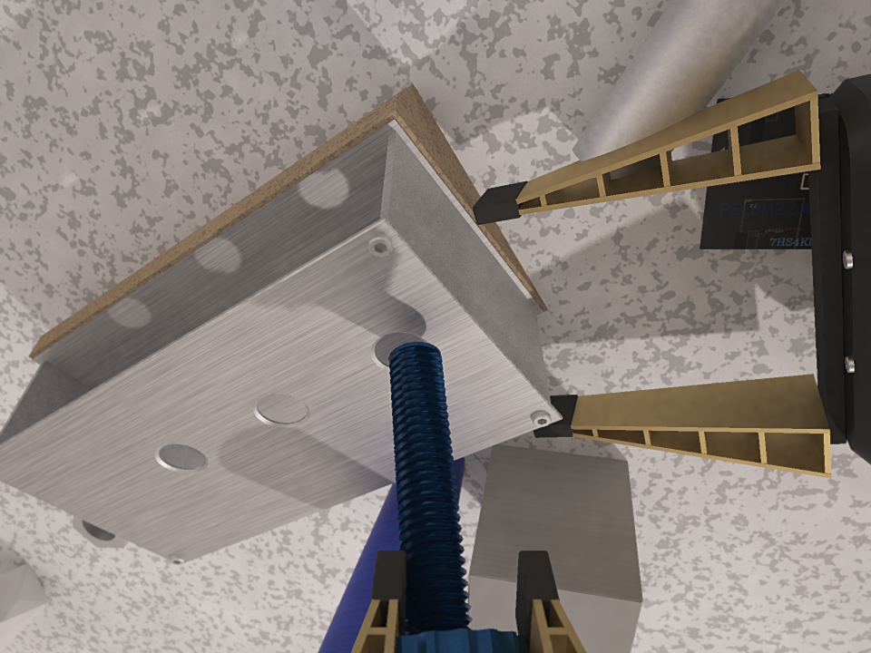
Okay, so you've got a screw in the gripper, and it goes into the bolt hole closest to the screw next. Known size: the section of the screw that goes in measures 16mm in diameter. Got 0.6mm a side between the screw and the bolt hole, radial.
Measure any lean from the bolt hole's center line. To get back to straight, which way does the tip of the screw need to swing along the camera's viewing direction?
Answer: Away from the camera

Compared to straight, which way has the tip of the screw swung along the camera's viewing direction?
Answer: Toward the camera

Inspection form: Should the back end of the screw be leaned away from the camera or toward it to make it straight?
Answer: The back end should be leaned 8° toward the camera.

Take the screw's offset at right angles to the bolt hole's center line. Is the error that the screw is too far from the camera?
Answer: No

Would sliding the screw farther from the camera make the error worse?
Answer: No

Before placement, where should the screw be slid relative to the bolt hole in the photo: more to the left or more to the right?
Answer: It should be slid more to the left.

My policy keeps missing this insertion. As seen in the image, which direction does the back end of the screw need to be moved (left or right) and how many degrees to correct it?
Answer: Left, 6 degrees

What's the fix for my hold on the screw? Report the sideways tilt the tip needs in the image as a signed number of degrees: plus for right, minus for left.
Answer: 6°

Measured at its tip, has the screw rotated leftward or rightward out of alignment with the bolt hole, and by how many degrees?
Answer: Leftward, 6°
